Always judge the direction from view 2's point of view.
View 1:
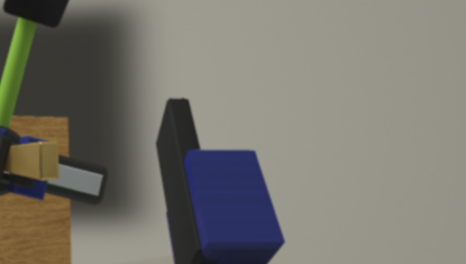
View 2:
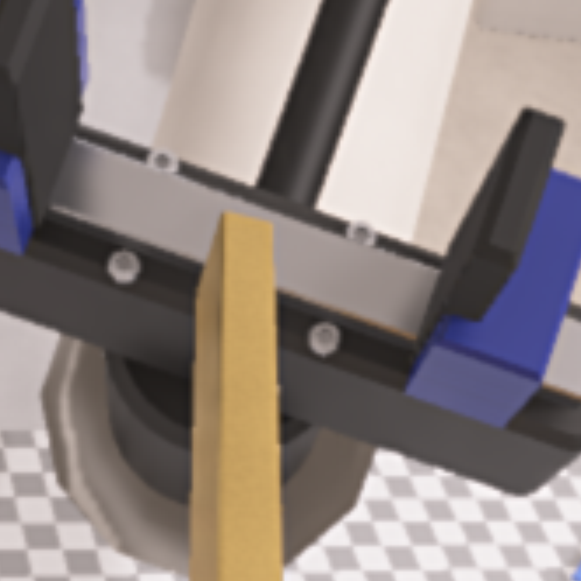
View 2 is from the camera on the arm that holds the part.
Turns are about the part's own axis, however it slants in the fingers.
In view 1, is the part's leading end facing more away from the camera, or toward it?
toward

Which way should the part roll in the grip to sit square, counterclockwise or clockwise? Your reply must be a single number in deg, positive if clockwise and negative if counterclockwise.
-15
